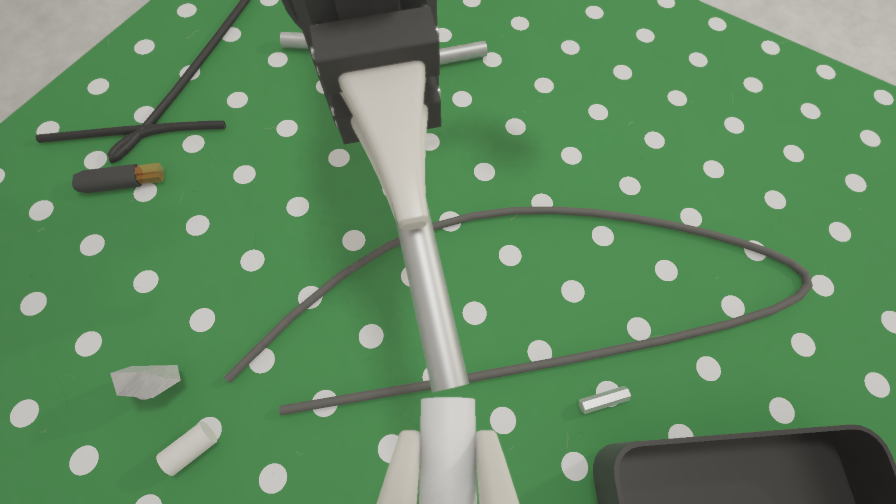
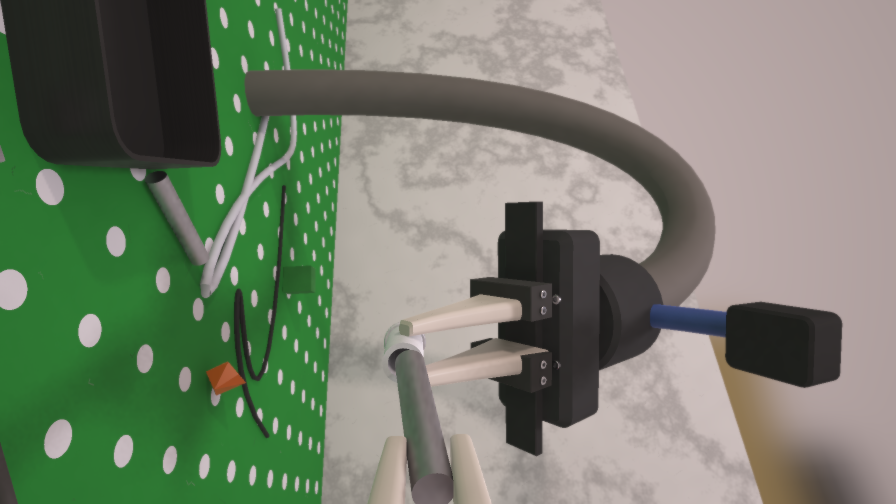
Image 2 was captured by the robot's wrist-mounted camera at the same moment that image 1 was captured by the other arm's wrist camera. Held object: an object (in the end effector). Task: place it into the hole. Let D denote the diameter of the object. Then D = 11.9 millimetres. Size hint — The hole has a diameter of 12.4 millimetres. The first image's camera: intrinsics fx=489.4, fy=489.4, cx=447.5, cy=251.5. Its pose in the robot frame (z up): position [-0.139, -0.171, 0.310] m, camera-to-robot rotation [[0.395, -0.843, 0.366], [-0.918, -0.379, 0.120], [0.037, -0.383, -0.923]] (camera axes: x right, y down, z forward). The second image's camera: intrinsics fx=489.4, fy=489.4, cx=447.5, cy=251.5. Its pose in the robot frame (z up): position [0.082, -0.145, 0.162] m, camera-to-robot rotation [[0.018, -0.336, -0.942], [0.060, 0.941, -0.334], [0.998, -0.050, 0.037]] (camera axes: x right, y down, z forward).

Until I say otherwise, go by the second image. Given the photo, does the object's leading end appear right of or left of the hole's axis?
right

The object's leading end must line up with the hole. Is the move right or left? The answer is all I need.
left

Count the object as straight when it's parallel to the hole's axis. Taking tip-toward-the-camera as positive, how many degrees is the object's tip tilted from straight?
12 degrees

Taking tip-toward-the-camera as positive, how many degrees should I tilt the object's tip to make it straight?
-12 degrees

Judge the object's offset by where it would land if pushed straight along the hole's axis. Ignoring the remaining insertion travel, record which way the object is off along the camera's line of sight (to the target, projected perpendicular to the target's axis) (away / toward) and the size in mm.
Toward, 1.0 mm

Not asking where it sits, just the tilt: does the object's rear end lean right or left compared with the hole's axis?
right

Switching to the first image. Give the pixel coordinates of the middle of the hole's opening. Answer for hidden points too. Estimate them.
(447, 399)

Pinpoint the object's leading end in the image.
(450, 388)

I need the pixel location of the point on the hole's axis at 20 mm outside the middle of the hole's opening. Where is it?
(447, 336)

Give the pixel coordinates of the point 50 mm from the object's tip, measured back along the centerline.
(417, 239)

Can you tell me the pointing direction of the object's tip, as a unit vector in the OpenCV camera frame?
[0.22, 0.94, -0.25]

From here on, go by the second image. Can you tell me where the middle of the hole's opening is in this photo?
(403, 363)

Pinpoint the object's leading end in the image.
(409, 363)

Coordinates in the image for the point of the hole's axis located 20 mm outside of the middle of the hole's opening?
(401, 378)

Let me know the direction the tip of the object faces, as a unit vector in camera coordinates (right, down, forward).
[-0.17, -0.28, 0.94]

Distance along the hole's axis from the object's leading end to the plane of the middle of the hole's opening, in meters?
0.0033 m

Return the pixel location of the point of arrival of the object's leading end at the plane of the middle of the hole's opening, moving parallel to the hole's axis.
(409, 361)

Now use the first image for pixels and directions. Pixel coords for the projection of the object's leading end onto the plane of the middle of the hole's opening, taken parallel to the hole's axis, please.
(450, 398)

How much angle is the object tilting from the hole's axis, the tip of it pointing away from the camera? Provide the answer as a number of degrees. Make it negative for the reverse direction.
6

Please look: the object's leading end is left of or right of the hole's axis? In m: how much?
right, 0.0008 m
